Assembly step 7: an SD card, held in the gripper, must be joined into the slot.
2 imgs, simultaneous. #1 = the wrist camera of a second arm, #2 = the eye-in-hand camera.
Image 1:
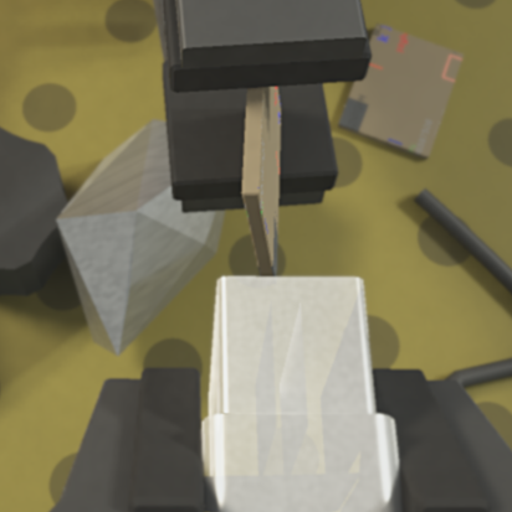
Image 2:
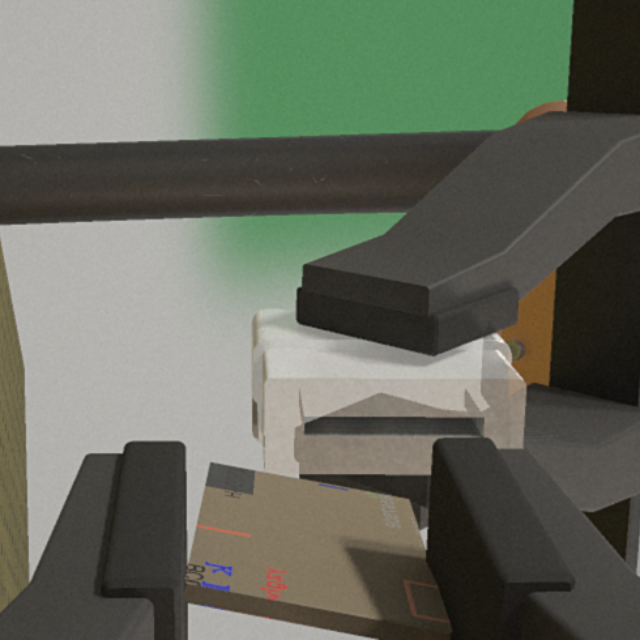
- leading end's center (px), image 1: (260, 243)
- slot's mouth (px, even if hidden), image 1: (275, 347)
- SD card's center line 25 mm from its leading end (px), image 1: (265, 96)
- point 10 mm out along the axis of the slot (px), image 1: (272, 266)
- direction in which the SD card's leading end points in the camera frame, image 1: [-0.07, 0.84, -0.54]
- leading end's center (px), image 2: (307, 488)
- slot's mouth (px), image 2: (394, 427)
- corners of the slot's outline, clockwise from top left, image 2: (304, 416), (484, 417), (483, 437), (303, 436)
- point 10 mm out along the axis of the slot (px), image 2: (405, 455)
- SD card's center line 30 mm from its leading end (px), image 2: (315, 606)
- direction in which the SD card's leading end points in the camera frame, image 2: [0.05, -0.12, 0.99]
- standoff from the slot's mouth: 20 mm
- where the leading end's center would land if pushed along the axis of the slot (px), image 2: (298, 427)
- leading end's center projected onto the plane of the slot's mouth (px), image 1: (266, 387)
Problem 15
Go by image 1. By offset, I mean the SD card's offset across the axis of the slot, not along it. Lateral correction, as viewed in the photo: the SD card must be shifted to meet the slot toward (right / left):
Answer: Right
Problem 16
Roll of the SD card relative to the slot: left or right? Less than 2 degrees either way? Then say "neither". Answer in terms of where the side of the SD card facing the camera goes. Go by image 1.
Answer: left
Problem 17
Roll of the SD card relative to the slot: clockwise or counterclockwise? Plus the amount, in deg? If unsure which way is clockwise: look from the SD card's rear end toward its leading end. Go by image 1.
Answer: clockwise, 9.8 degrees
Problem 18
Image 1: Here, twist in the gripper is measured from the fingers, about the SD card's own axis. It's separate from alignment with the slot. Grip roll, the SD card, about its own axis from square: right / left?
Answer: left
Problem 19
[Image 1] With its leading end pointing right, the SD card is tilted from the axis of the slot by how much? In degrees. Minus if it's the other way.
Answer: -3.8
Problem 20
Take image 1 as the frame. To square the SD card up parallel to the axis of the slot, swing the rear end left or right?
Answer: left
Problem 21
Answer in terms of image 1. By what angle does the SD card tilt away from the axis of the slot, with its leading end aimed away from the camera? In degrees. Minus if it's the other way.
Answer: -2.7
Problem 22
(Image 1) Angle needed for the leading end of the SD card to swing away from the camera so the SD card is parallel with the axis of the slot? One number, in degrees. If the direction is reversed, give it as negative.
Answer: 2.7
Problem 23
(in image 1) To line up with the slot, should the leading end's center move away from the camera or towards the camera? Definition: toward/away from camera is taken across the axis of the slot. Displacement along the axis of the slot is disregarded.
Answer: towards
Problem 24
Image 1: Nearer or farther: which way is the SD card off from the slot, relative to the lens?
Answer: Farther
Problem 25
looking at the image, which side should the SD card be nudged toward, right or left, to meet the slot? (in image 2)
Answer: right
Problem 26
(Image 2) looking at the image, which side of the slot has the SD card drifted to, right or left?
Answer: left
